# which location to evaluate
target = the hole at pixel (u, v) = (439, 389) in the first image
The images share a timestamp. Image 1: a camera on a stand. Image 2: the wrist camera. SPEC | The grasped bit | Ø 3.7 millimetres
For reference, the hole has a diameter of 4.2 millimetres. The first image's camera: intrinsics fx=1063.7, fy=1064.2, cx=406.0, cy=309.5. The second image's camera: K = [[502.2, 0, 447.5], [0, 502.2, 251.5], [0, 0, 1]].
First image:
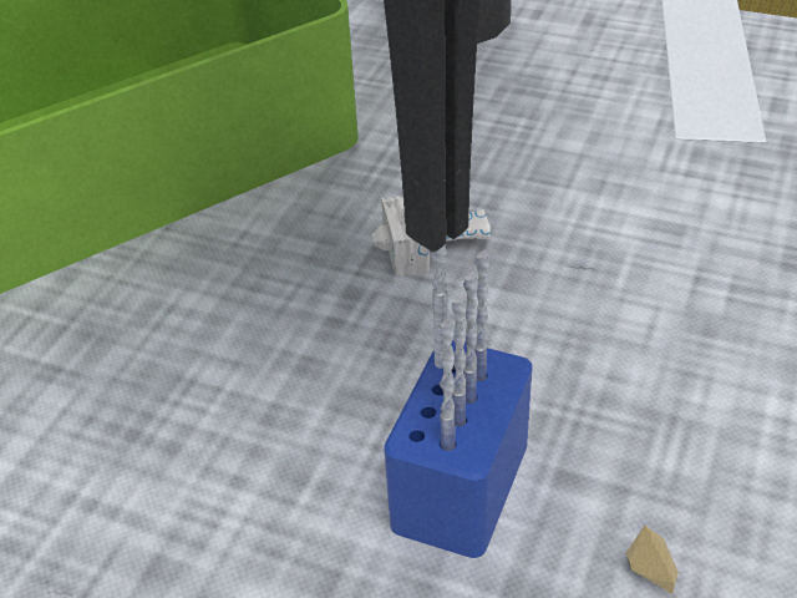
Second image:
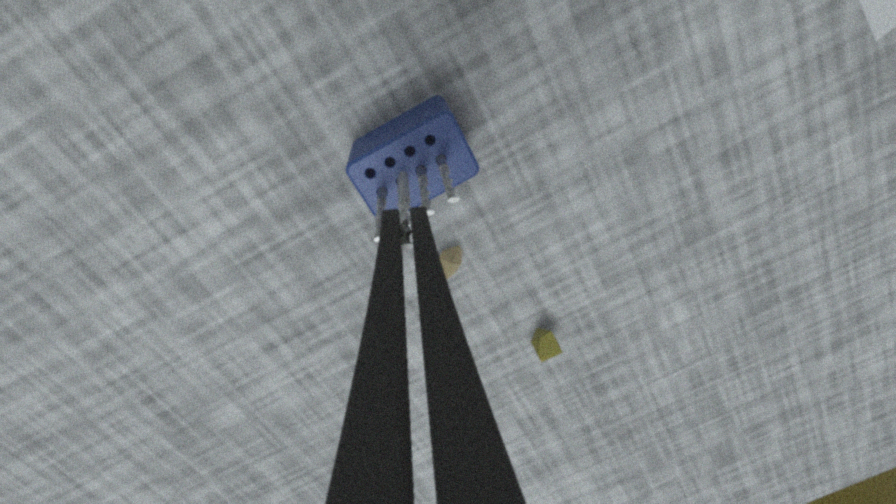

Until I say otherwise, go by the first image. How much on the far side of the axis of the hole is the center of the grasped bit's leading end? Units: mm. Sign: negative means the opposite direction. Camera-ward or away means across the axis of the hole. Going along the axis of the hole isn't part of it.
-6

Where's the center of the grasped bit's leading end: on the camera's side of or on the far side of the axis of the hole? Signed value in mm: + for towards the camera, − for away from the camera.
+6

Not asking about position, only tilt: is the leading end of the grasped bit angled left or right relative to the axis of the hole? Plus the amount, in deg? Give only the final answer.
Right, 0.2°

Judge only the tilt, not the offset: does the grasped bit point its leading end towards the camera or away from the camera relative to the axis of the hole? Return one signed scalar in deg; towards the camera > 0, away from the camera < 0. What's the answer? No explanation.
-0.2
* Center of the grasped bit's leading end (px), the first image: [441, 364]
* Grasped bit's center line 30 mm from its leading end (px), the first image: [439, 280]
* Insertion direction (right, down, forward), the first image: [0.04, 0.73, 0.68]
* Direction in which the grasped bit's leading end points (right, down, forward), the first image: [0.04, 0.73, 0.68]
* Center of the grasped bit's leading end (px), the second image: [403, 175]
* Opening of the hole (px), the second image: [410, 151]
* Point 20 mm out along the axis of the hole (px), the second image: [411, 166]
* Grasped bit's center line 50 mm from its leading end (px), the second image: [406, 231]
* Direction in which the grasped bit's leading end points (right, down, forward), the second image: [-0.10, -0.44, 0.89]
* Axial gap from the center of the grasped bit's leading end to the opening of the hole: 16 mm
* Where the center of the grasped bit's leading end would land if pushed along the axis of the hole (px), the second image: [402, 163]
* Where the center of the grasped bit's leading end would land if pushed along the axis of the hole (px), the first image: [442, 404]
